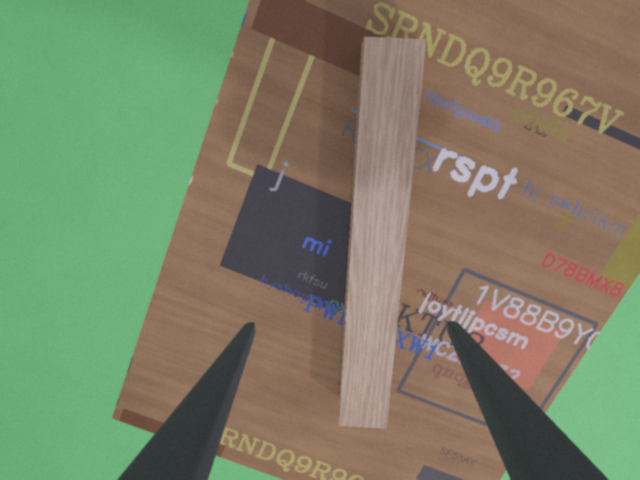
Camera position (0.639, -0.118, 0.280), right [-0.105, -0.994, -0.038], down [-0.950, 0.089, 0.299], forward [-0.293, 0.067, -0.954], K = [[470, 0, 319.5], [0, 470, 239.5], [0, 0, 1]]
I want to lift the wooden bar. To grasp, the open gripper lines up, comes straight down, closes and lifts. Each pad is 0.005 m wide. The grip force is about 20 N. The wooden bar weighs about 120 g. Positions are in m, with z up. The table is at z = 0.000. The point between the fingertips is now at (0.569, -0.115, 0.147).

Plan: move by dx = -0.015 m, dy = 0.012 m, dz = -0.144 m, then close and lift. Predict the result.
A finger hits the wooden bar on the way in.

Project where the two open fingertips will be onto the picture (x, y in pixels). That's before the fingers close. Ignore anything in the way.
(279, 240) and (376, 239)
